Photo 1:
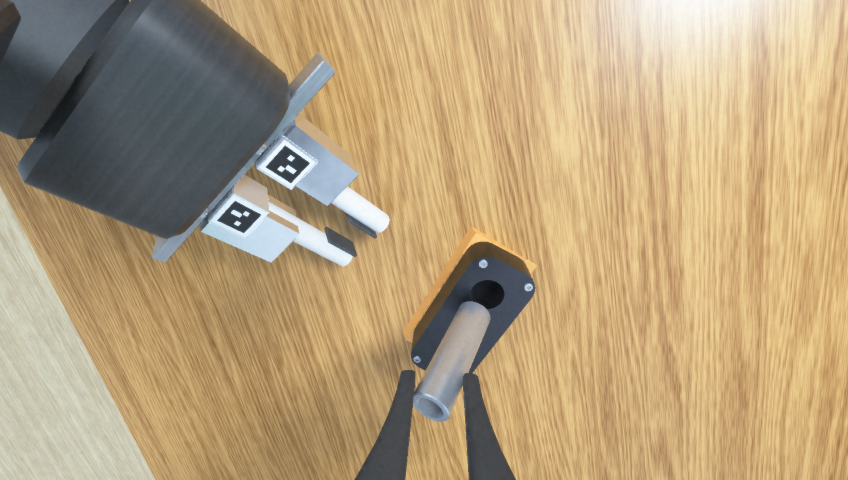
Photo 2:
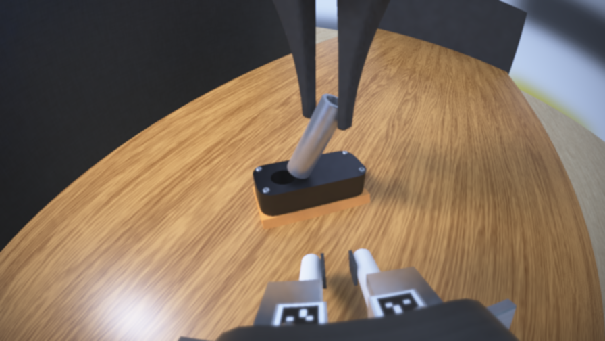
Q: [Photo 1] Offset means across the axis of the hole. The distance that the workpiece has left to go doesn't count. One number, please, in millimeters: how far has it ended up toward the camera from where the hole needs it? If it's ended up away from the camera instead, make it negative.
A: -7.6 mm
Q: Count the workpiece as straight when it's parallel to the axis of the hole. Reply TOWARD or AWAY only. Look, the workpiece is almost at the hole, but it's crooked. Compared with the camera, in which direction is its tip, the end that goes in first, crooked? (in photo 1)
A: TOWARD
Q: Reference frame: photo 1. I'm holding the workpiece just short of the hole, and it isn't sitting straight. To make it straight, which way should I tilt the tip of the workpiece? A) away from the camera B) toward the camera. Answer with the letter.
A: A
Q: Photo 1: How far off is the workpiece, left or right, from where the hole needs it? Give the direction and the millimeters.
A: 8.0 mm left
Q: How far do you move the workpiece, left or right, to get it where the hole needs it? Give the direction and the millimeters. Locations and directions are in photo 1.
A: 8.0 mm right
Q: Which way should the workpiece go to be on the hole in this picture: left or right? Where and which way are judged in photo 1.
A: right
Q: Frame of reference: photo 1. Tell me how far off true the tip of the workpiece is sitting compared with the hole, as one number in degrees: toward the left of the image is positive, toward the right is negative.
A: -23.8°
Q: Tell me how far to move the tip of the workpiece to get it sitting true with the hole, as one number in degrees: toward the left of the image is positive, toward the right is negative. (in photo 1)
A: 23.8°
